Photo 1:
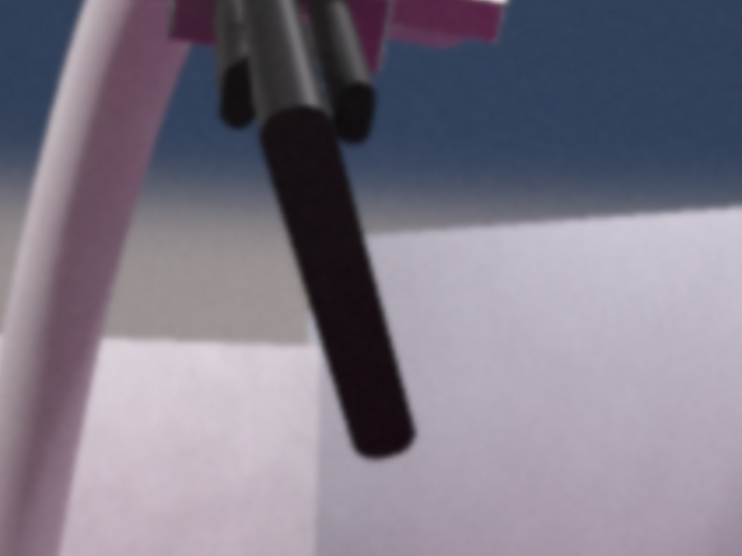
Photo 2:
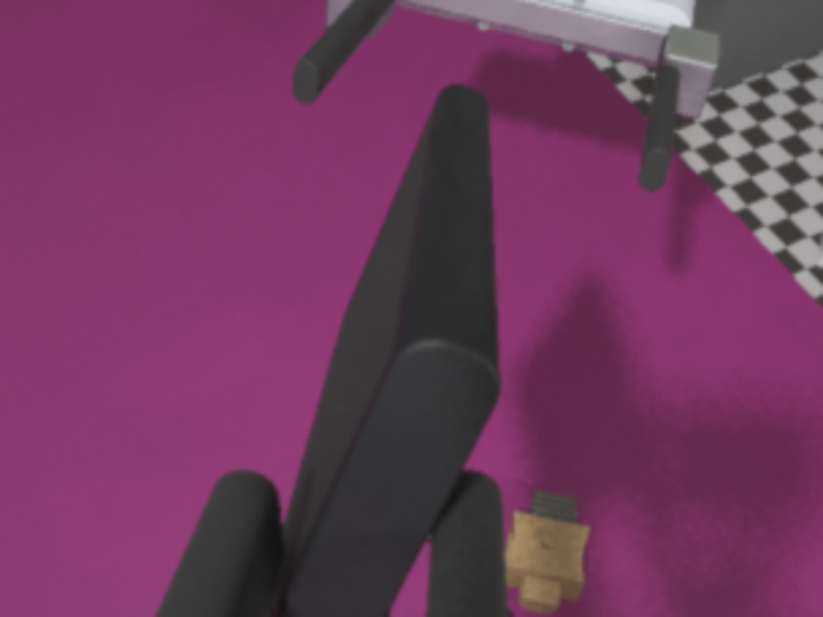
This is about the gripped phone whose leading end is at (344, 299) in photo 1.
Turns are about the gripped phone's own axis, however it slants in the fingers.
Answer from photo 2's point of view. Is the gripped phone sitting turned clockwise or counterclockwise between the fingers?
Clockwise

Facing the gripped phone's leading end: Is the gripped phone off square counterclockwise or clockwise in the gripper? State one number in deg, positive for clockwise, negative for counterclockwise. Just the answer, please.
-24

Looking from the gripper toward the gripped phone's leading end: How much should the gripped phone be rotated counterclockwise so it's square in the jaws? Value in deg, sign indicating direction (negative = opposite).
24

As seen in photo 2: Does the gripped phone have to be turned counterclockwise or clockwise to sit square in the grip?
Counterclockwise
